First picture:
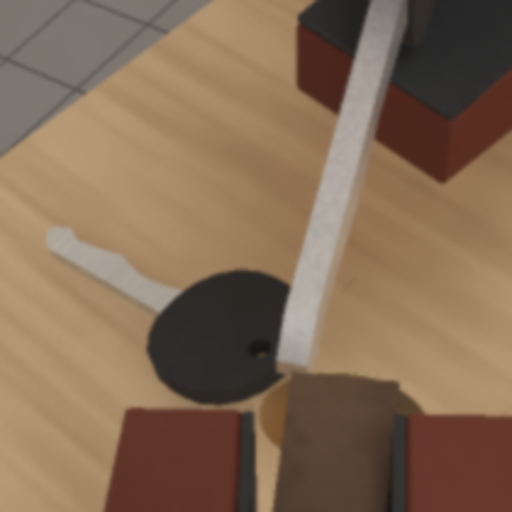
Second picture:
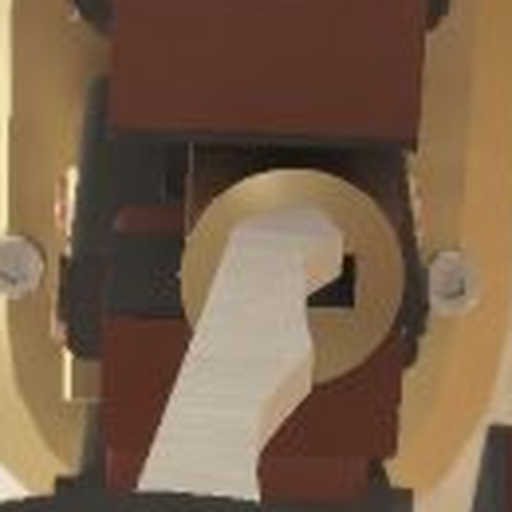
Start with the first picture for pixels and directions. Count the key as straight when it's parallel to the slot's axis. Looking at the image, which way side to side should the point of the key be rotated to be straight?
Right
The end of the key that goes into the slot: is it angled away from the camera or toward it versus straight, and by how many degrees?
Away from the camera, 9°
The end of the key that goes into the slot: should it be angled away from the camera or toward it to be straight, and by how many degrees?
Toward the camera, 9°
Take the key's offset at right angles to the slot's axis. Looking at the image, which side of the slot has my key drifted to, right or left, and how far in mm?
Left, 4.2 mm
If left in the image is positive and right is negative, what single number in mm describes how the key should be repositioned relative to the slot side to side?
-4.2 mm
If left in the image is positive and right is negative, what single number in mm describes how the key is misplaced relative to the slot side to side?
+4.2 mm
